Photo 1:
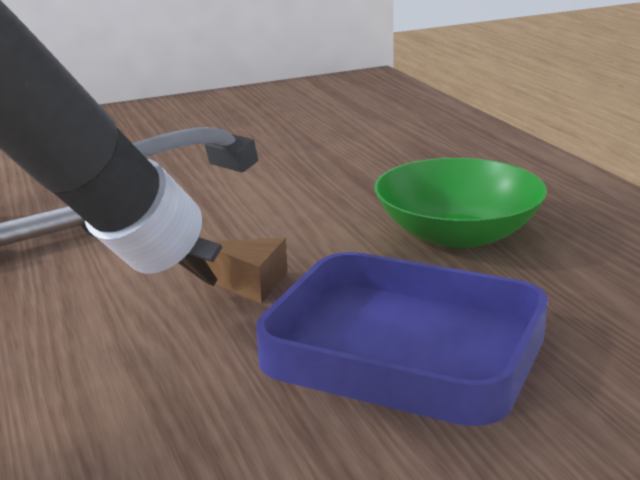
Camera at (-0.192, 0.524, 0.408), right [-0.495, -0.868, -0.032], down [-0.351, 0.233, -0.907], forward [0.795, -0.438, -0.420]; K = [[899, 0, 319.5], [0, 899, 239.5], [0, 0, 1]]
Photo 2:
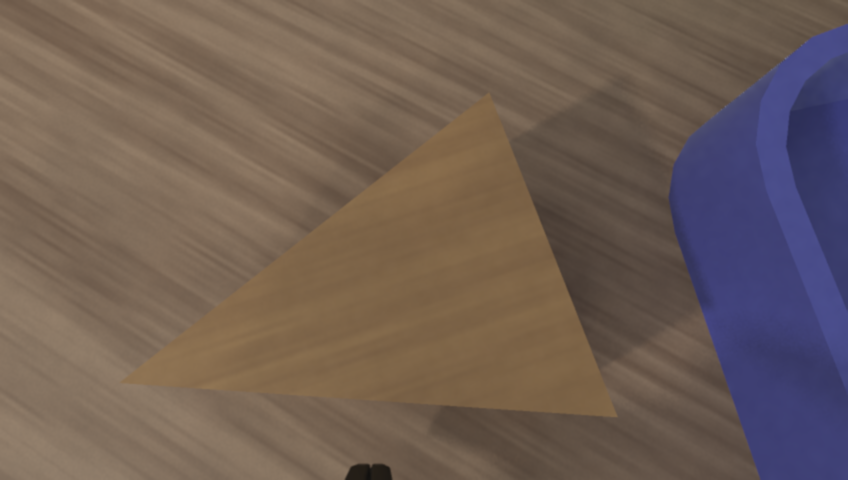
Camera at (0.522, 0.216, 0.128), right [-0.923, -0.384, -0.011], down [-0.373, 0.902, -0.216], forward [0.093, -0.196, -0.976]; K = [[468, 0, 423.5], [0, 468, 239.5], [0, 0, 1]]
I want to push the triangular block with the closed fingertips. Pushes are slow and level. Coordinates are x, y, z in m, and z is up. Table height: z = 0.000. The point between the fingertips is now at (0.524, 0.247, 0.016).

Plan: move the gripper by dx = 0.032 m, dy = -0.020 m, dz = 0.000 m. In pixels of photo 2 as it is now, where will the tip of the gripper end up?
(282, 331)

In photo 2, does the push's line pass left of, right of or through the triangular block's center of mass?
Left of it

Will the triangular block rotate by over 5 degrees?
Yes.
